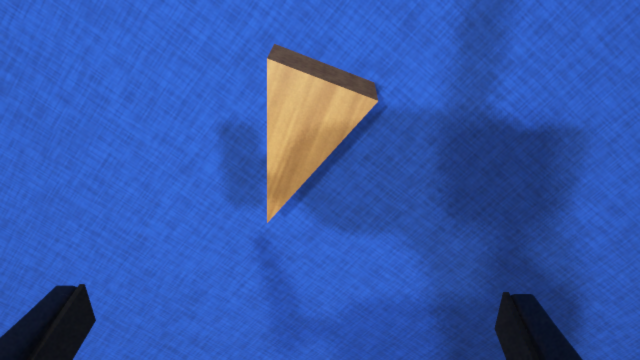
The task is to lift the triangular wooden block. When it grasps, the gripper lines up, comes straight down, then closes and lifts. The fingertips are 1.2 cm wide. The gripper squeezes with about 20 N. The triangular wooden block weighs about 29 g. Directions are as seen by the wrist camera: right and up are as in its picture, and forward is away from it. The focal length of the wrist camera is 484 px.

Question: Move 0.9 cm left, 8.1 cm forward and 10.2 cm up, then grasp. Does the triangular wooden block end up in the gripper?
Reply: No
